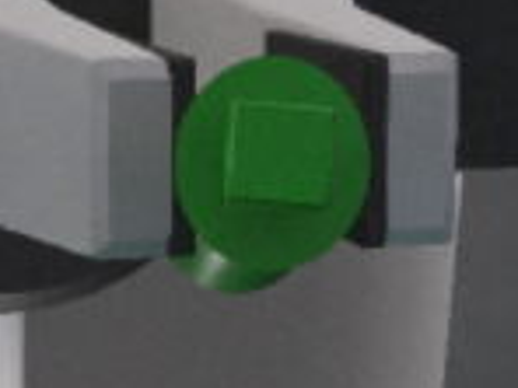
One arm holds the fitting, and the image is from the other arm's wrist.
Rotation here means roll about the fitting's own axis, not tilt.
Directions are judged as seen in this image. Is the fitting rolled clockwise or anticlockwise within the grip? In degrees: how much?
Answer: clockwise, 9 degrees

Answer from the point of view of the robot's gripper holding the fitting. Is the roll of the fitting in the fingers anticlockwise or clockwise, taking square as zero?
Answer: anticlockwise

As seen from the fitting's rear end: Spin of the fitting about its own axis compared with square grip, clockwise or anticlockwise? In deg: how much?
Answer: anticlockwise, 9 degrees
